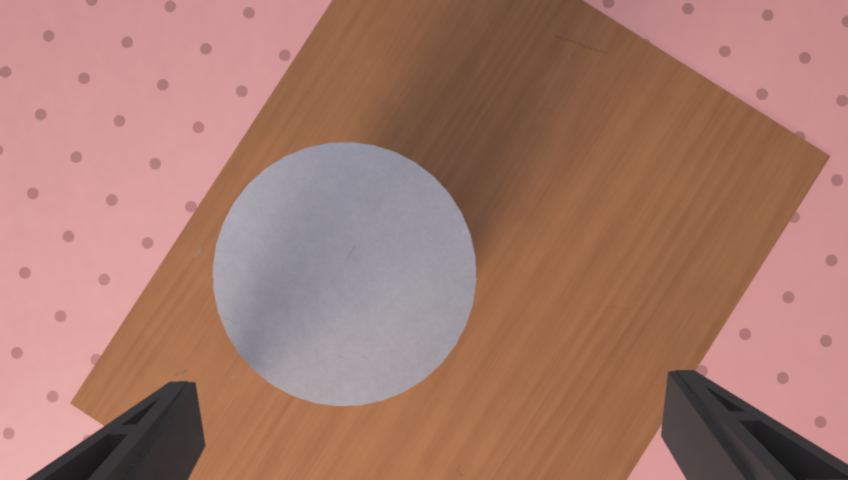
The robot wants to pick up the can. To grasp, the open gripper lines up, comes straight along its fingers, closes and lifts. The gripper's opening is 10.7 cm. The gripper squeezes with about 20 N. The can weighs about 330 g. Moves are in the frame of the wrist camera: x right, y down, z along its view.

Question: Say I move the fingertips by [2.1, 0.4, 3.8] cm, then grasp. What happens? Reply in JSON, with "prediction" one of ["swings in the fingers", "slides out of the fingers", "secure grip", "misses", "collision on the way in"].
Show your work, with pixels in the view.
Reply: Open fingertips: [318, 389] and [684, 381]
Their height above the table: 9.4 cm
Way in: a finger hits the can at [308, 384].
Answer: {"prediction": "collision on the way in"}

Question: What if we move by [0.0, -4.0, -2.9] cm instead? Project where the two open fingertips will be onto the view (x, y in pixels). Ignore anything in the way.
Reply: [146, 242] and [722, 228]

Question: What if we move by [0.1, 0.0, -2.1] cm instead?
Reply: [169, 442] and [708, 431]

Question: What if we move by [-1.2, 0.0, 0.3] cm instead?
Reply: [155, 410] and [608, 400]

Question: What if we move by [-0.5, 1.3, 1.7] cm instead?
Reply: [206, 446] and [620, 437]
